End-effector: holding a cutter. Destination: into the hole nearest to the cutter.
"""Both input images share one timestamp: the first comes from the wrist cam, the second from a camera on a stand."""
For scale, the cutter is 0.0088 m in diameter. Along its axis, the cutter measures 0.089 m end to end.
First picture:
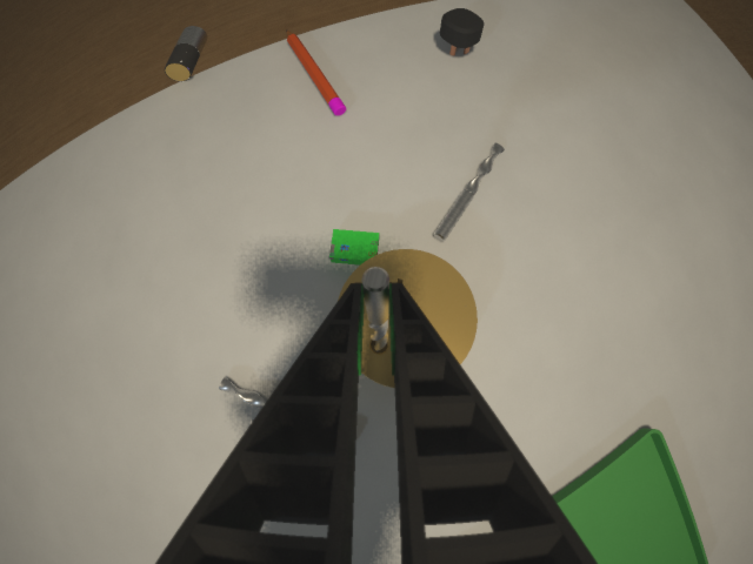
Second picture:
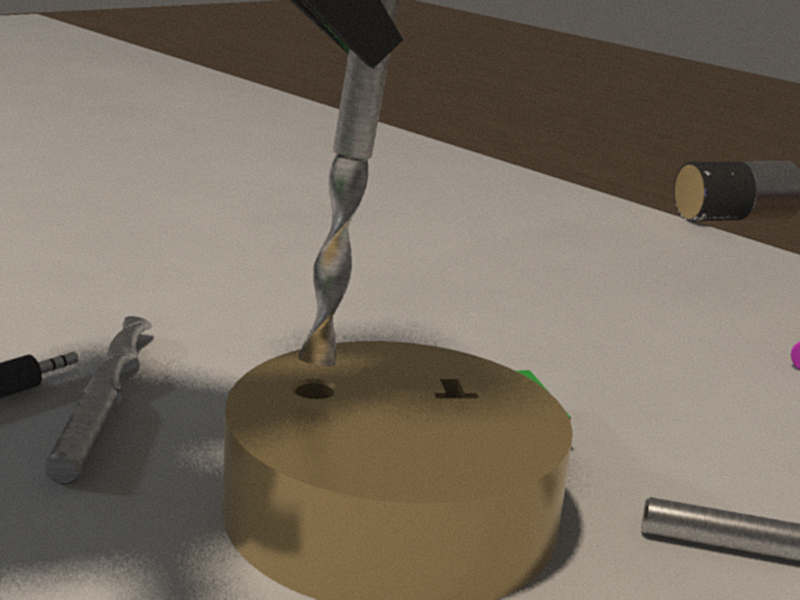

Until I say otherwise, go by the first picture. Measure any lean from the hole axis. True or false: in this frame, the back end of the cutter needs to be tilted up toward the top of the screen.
False

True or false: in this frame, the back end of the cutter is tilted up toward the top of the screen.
True

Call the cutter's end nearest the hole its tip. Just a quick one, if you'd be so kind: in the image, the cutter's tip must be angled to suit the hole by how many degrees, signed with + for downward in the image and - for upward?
-7°
